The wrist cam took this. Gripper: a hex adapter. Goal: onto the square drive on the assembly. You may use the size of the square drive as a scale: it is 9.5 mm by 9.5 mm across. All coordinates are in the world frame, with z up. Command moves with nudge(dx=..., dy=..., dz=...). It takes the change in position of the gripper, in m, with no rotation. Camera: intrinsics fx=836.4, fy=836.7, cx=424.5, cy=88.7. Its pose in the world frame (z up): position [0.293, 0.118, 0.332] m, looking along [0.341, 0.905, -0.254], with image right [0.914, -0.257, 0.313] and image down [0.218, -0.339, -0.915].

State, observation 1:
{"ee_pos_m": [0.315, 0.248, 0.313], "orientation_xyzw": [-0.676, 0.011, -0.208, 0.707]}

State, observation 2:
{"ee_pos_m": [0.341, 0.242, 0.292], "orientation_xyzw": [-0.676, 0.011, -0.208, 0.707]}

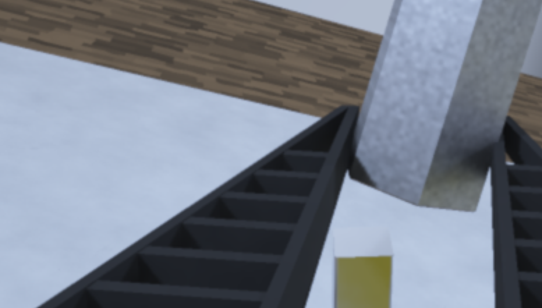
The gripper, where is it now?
[0.341, 0.242, 0.292]
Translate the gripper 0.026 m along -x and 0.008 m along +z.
nudge(dx=-0.026, dy=0.000, dz=0.008)
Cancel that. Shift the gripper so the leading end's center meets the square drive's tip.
nudge(dx=-0.002, dy=0.006, dz=-0.014)
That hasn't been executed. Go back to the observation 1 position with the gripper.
nudge(dx=-0.026, dy=0.006, dz=0.021)
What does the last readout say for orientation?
[-0.676, 0.011, -0.208, 0.707]
